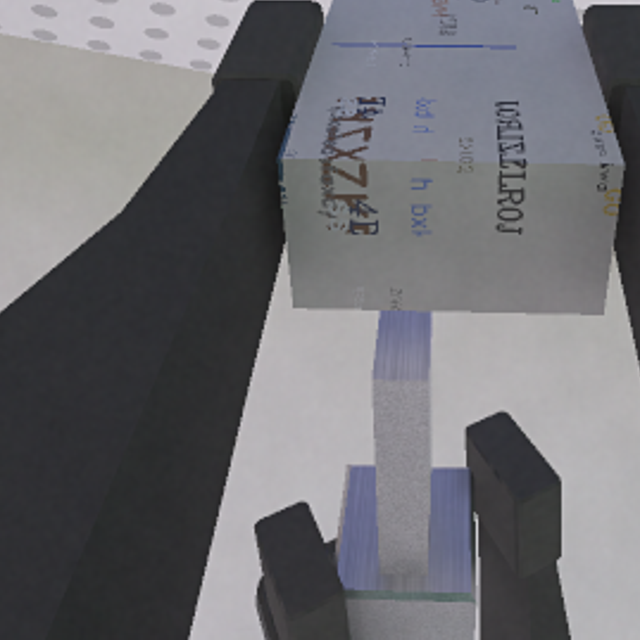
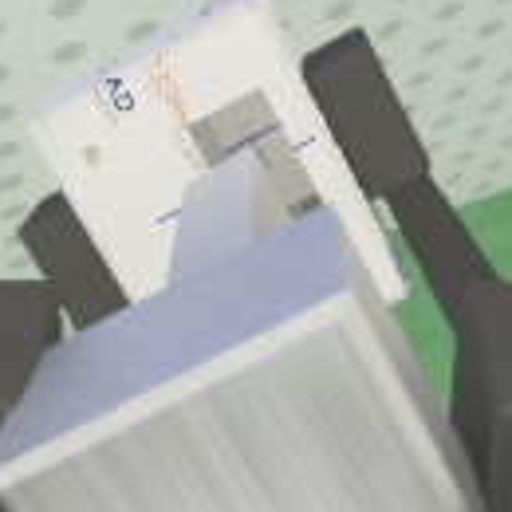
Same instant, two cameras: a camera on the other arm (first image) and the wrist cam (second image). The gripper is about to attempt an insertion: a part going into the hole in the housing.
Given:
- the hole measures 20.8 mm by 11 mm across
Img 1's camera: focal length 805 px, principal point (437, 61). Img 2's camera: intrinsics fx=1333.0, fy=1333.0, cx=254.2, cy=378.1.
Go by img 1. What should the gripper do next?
It's lined up and straight, so guide it straight in.
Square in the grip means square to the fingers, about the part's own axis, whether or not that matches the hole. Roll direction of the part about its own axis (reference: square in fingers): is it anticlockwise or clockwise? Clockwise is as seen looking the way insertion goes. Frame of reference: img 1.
Anticlockwise
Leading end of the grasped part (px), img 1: (404, 332)
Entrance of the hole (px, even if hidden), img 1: (399, 186)
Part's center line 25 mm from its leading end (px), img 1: (405, 438)
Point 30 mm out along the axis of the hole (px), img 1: (402, 340)
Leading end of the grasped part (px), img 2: (258, 236)
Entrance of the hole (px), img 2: (261, 176)
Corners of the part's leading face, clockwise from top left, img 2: (185, 183), (252, 147), (329, 287), (263, 320)
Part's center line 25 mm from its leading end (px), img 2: (259, 310)
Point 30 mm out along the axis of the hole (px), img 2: (261, 241)
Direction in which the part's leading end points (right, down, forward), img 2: [0.00, -0.38, 0.93]
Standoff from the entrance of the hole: 28.6 mm
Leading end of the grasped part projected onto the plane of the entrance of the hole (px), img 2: (258, 174)
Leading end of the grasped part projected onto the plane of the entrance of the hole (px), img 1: (401, 185)
